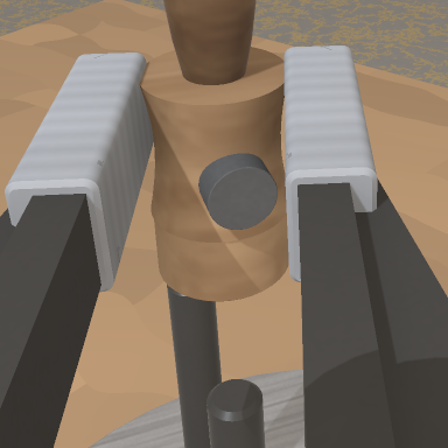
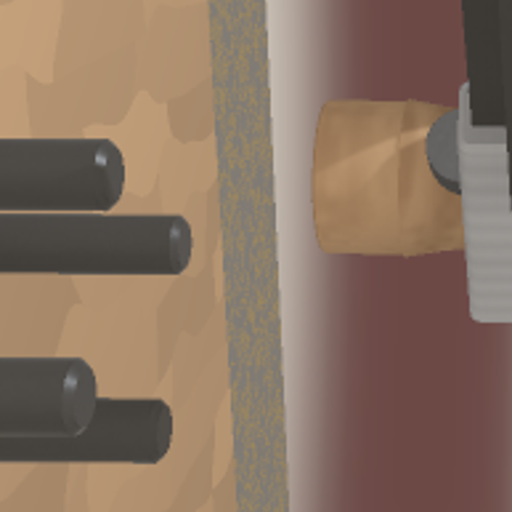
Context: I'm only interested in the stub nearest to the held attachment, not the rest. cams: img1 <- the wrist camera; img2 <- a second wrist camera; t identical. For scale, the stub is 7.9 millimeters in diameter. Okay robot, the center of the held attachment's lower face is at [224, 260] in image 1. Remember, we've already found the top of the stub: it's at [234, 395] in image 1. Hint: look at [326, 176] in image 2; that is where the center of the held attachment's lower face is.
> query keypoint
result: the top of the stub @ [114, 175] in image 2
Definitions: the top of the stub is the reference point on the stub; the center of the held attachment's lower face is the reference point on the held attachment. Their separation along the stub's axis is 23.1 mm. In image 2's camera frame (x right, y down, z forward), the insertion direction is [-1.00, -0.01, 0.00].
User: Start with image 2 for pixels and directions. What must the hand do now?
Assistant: It's lined up and straight, so push it straight on.
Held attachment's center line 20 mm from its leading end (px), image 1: [217, 122]
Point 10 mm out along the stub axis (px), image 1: [230, 339]
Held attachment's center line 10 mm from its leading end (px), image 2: [417, 178]
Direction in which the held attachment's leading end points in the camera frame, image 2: [-1.00, -0.02, 0.01]
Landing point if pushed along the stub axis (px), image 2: [114, 175]
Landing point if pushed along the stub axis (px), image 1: [234, 395]

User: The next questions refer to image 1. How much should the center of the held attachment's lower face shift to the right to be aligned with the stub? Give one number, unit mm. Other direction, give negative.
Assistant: 0.0
